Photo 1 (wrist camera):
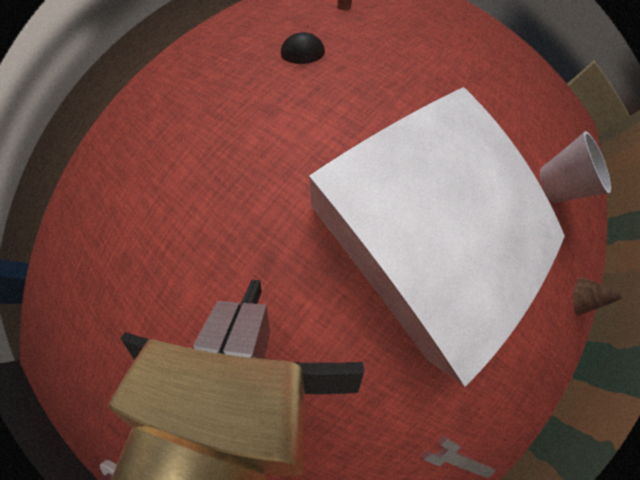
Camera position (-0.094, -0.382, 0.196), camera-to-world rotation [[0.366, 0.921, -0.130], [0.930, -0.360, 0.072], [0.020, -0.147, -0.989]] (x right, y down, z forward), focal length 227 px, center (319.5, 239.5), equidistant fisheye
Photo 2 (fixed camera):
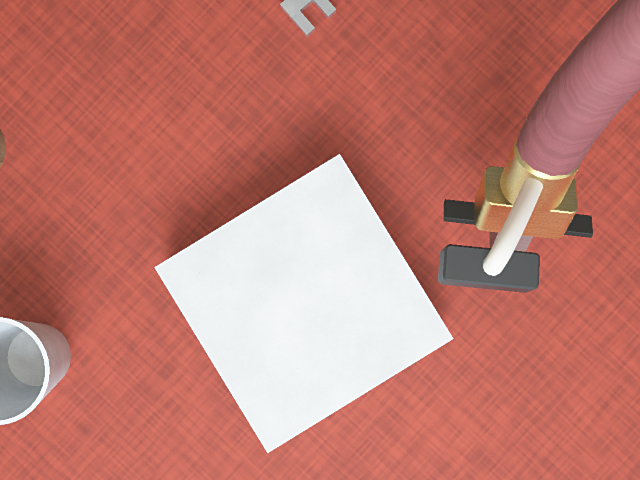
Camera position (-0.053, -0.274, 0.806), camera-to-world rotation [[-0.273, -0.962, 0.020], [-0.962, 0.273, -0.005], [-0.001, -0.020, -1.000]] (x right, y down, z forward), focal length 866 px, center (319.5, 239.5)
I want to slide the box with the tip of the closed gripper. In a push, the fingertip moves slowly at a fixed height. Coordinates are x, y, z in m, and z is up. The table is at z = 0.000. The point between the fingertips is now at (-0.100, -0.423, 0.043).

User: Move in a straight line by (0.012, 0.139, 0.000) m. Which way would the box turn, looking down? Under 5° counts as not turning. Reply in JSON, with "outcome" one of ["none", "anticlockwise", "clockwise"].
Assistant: {"outcome": "none"}
